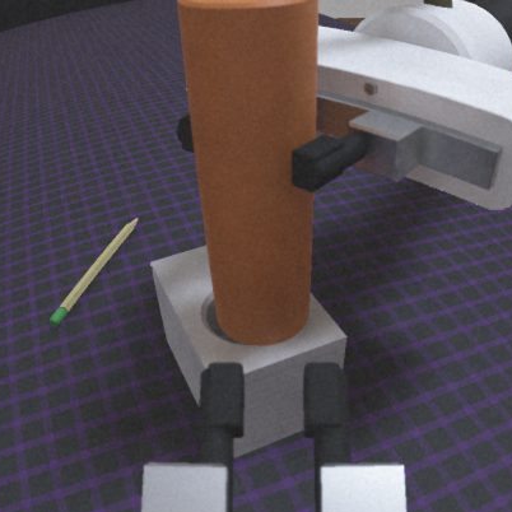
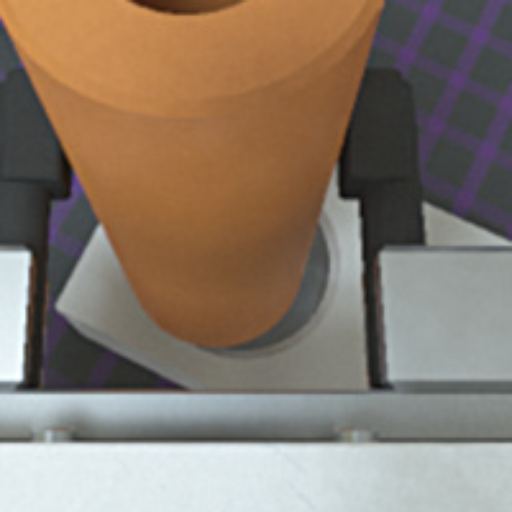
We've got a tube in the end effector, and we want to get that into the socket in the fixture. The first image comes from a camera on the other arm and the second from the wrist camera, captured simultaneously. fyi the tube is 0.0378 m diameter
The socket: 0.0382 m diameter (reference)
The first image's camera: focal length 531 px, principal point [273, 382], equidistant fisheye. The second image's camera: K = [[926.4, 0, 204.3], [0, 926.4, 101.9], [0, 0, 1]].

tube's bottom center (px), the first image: [262, 310]
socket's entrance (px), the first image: [251, 308]
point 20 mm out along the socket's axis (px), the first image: [249, 270]
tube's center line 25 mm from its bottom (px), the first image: [260, 263]
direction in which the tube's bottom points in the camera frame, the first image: [0.02, 0.60, 0.80]
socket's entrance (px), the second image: [243, 259]
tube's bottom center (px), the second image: [215, 257]
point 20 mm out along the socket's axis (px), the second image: [247, 239]
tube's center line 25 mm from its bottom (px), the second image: [212, 225]
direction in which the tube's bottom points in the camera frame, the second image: [0.03, 0.40, 0.92]
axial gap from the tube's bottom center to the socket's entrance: 2 mm
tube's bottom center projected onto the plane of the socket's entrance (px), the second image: [215, 259]
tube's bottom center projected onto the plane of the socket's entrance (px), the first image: [262, 314]

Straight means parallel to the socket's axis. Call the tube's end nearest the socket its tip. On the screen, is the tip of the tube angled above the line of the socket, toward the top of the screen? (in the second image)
No

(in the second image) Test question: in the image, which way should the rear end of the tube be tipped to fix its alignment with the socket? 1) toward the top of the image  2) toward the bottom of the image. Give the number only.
2

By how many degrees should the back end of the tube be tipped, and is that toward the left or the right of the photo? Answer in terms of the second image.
2°, toward the right.

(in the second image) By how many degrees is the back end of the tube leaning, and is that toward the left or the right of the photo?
2°, toward the left.
